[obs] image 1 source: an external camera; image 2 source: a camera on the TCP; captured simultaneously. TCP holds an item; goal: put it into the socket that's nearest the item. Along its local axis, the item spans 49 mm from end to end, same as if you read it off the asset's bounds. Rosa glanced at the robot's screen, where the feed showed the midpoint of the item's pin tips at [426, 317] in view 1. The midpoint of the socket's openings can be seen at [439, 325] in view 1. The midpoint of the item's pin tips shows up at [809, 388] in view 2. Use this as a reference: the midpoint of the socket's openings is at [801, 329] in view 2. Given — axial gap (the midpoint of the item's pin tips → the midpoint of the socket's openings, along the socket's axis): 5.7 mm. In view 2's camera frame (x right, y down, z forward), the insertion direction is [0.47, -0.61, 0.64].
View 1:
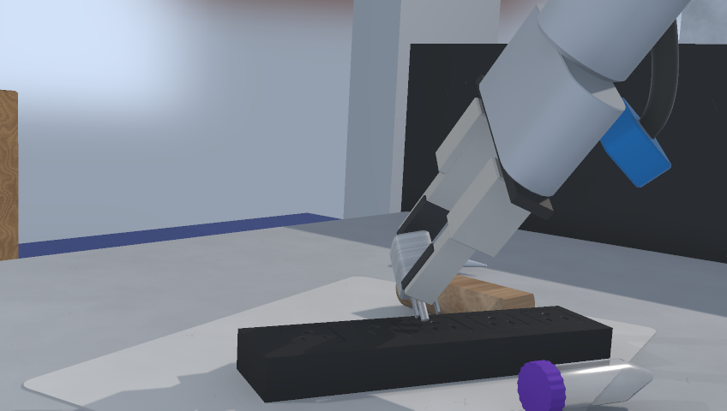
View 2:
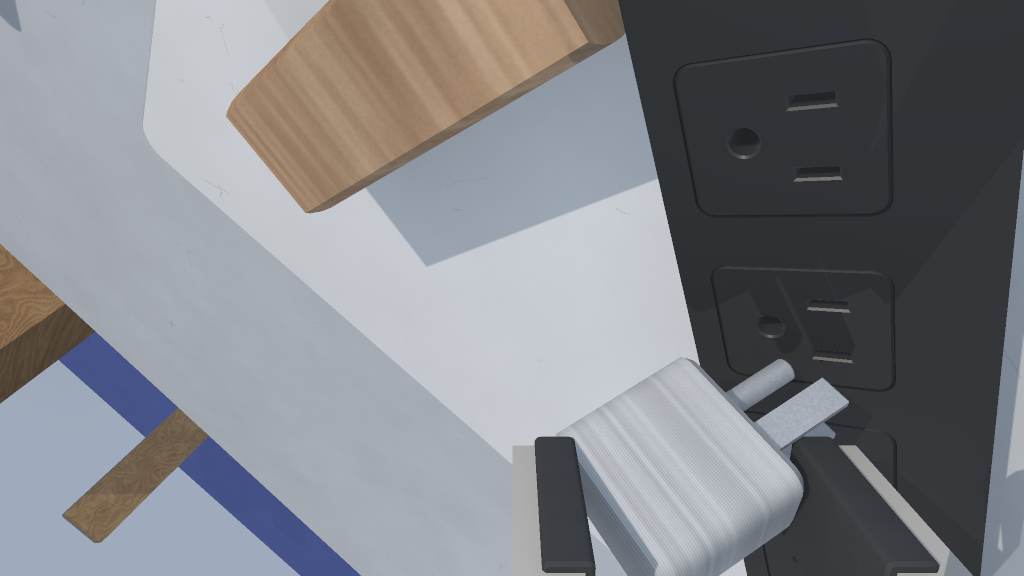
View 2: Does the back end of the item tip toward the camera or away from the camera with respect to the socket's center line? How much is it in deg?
away, 11 deg

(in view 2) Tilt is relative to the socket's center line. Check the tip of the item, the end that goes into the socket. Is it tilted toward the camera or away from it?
Toward the camera

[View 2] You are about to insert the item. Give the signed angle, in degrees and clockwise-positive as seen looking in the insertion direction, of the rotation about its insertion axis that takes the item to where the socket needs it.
-18°

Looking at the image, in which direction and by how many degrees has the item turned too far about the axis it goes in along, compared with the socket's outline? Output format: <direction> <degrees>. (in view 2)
clockwise 18

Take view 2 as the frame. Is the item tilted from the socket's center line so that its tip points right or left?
right

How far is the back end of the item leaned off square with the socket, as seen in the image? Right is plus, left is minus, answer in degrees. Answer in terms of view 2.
-33°

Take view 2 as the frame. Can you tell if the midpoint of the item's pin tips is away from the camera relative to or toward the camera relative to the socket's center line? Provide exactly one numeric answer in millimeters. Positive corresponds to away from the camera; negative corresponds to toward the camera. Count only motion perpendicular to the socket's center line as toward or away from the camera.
9
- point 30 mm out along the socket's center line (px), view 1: [443, 275]
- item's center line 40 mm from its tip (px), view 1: [411, 255]
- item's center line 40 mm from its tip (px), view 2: [642, 498]
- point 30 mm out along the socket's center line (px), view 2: [765, 446]
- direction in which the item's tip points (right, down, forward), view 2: [0.86, -0.48, 0.19]
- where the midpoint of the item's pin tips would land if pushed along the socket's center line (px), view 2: [814, 368]
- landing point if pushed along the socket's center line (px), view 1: [426, 327]

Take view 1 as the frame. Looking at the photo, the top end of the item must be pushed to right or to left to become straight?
right
